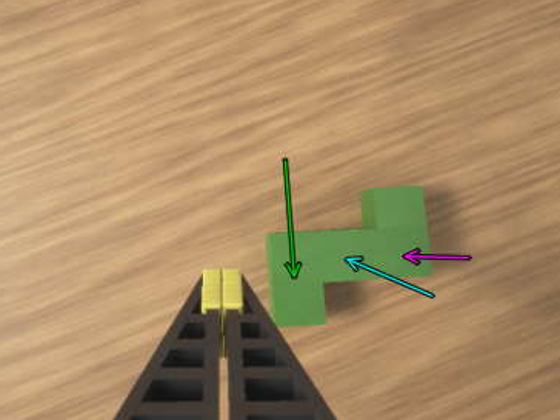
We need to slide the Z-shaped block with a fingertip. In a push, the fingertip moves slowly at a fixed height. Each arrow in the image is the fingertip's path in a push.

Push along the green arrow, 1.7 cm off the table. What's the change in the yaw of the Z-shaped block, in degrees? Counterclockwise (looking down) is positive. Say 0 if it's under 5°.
38
